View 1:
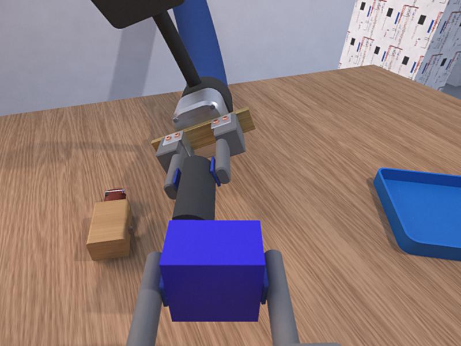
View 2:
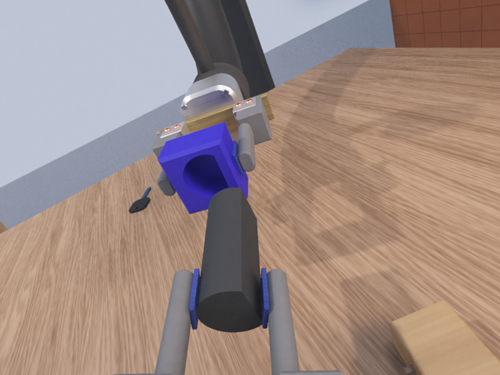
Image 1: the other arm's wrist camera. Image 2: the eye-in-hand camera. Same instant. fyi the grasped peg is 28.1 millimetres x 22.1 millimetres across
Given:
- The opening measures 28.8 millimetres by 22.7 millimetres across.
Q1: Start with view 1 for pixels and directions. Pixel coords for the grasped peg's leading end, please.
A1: (188, 234)

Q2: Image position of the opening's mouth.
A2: (207, 245)

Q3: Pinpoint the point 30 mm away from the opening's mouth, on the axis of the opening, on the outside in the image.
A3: (211, 201)

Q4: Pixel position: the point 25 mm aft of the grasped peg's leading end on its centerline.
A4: (192, 204)

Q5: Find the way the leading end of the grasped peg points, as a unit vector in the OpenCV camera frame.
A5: [0.02, 0.55, -0.83]

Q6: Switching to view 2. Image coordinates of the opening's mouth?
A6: (208, 177)

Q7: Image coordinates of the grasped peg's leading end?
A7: (235, 208)

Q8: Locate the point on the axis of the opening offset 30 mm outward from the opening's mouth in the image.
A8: (201, 210)

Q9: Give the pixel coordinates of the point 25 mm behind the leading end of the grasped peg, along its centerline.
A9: (234, 243)

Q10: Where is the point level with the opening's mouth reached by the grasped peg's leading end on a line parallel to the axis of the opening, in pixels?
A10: (236, 188)

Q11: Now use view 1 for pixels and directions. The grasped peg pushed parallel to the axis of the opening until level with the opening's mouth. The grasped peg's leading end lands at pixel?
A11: (184, 262)

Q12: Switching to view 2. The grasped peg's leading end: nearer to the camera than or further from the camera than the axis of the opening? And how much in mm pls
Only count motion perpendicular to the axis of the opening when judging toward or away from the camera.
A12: 5 mm further

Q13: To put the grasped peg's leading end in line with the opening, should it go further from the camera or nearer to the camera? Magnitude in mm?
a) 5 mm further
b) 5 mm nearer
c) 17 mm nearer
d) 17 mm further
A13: b

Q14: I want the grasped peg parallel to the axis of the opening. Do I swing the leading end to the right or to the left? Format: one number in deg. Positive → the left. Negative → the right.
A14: -2

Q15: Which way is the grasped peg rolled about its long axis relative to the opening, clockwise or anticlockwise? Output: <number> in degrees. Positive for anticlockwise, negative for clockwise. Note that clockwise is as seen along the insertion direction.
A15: 2

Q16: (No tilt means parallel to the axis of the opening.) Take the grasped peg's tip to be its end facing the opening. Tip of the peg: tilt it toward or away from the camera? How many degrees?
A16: Away, 2°

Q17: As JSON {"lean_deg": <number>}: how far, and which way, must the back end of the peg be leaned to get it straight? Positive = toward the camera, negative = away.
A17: {"lean_deg": 2}

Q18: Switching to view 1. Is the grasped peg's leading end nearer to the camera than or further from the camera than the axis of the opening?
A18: further

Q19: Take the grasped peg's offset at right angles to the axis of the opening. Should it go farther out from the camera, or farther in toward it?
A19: Farther in toward the camera, 14 mm.
